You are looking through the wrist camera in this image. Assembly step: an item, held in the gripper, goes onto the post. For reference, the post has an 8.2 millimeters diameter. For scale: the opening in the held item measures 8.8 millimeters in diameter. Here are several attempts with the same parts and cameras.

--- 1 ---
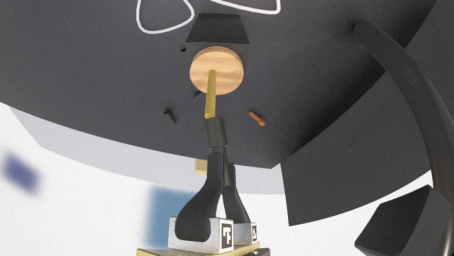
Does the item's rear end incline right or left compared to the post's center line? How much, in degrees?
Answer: Right, 11 degrees
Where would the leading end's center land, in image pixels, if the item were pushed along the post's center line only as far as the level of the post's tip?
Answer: (213, 114)

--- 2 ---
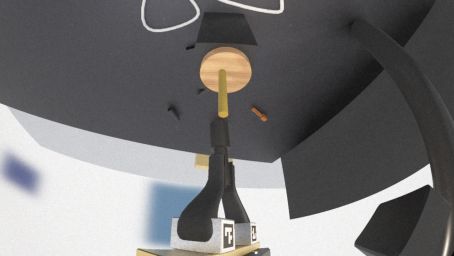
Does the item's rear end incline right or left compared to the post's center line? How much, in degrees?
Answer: Right, 3 degrees
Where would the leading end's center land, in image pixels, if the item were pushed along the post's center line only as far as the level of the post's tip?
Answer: (218, 114)

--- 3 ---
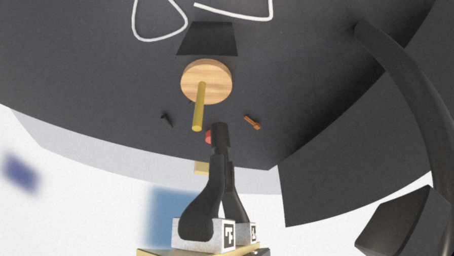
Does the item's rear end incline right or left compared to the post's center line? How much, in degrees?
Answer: Right, 4 degrees
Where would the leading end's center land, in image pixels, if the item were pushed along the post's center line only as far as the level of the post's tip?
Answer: (219, 126)

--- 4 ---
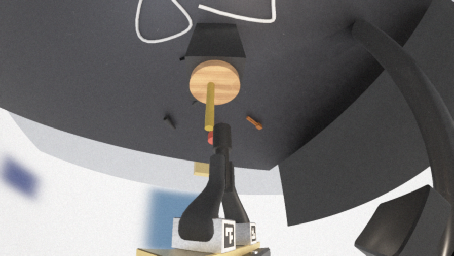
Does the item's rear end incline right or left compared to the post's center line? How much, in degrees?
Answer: Left, 1 degree
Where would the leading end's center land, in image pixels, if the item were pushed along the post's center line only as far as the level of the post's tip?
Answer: (221, 125)

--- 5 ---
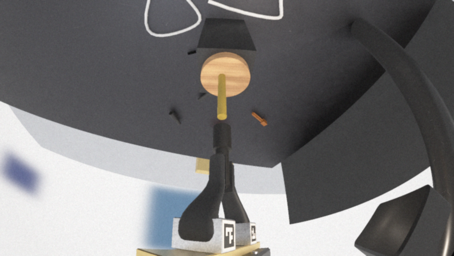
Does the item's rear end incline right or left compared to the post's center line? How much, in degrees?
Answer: 0 degrees
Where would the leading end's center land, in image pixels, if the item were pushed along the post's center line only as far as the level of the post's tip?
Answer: (221, 116)

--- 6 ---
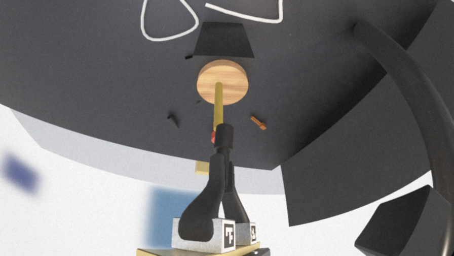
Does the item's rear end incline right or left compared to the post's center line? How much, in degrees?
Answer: Left, 4 degrees
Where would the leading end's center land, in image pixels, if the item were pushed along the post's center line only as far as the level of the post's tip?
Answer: (224, 127)

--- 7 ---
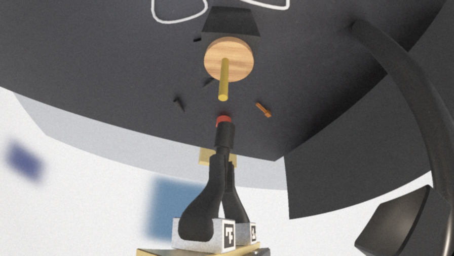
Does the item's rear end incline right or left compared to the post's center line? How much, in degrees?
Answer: Left, 4 degrees
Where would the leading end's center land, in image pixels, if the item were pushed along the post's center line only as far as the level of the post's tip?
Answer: (227, 103)

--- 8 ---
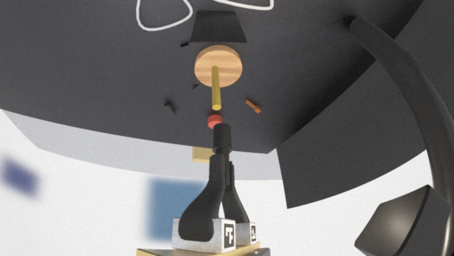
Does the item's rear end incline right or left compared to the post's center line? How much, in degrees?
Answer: Left, 3 degrees
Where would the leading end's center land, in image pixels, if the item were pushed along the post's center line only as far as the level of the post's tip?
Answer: (220, 104)
